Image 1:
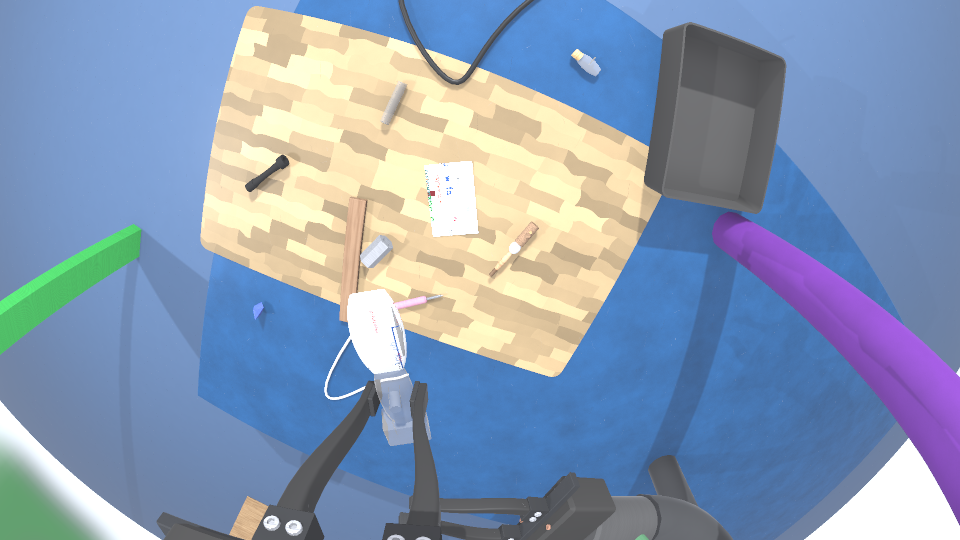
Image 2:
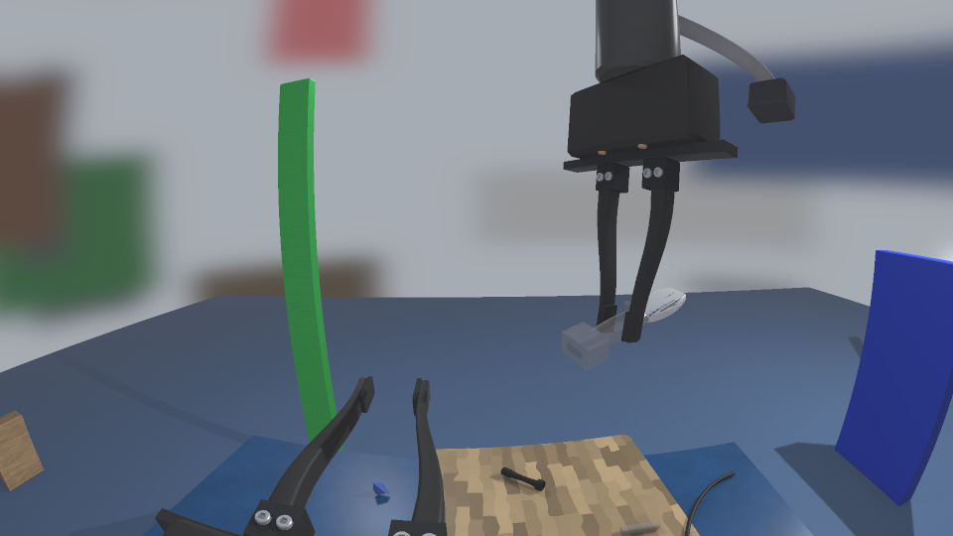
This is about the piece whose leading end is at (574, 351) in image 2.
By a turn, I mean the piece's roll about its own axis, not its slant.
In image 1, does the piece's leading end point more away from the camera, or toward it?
away

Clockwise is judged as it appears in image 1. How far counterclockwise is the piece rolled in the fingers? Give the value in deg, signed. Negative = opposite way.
13
